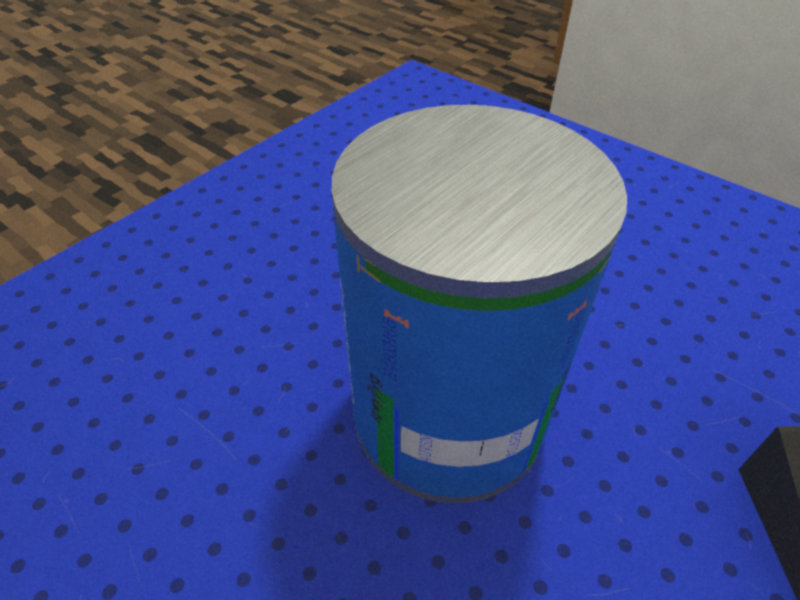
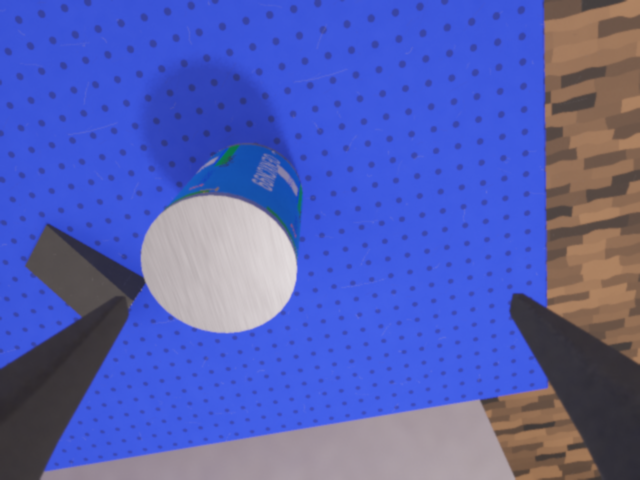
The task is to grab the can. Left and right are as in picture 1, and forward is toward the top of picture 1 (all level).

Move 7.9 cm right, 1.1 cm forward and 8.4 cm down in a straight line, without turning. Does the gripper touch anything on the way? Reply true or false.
false
